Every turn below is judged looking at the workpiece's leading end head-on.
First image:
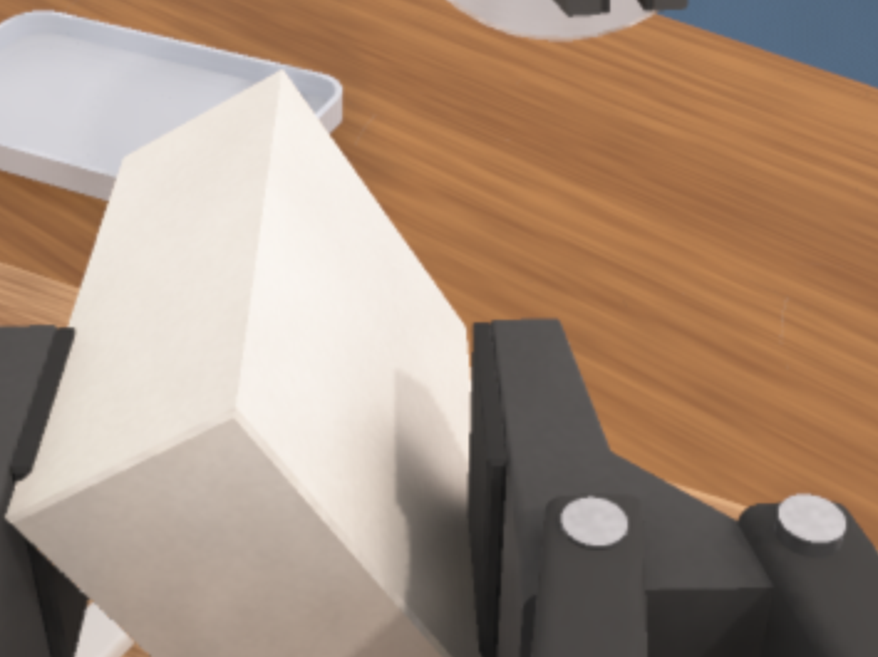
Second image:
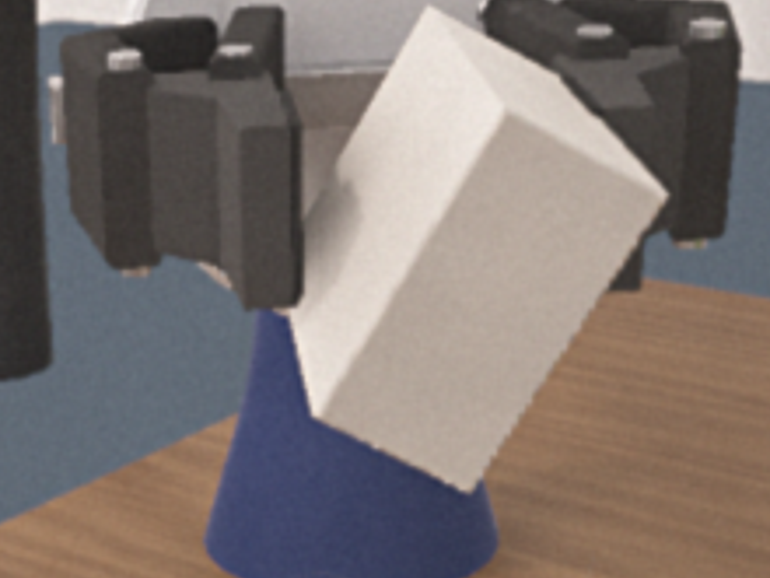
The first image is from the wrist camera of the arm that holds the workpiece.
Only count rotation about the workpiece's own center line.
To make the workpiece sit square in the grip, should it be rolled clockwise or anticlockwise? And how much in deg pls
Anticlockwise, 30.4°

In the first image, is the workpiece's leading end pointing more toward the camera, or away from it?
Away

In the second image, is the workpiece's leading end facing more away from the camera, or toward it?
Toward
